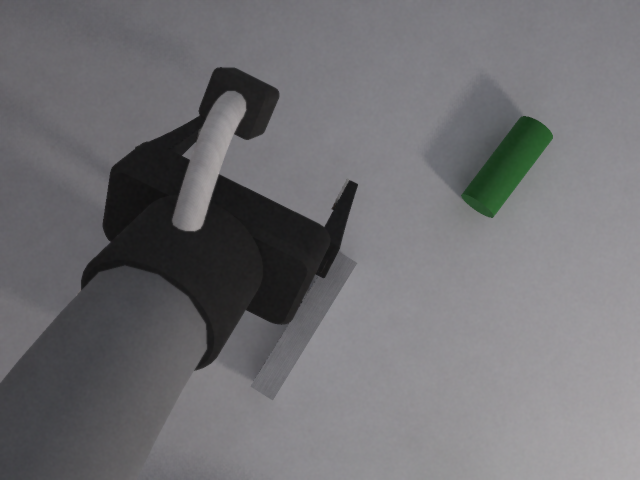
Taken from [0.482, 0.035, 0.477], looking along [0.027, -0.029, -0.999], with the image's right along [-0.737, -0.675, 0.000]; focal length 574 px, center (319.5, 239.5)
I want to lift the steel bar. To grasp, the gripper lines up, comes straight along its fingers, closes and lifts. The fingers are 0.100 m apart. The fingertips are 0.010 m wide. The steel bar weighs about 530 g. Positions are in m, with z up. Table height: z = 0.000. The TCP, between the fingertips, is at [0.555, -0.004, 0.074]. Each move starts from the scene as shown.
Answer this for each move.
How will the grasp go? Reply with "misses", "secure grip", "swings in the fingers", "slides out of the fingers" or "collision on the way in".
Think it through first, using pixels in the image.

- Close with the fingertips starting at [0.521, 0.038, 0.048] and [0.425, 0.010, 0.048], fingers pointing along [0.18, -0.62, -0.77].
Open fingertips: [279, 230] and [399, 290]
Their height above the table: 0.048 m
Way in: clear.
Between the pads: nothing. They close 0.028 m to the side of it.
Answer: misses

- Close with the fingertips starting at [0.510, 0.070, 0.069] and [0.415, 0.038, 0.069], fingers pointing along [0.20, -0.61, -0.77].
Open fingertips: [258, 273] and [387, 331]
Their height above the table: 0.069 m
Way in: clear.
Between the pads: nothing. They close 0.051 m short of it.
Answer: misses
